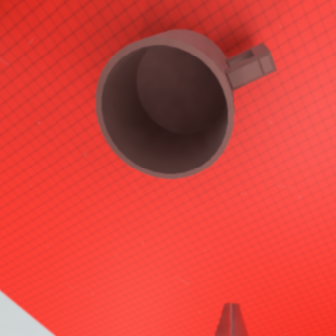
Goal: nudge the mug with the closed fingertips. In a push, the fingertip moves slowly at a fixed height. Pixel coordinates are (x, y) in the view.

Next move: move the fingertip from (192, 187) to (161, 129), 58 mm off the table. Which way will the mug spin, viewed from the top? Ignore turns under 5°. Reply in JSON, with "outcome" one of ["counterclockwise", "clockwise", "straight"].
{"outcome": "clockwise"}

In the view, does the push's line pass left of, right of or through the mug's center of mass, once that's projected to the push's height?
Left of it

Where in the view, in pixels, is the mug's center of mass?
(184, 93)

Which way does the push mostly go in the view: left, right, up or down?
up
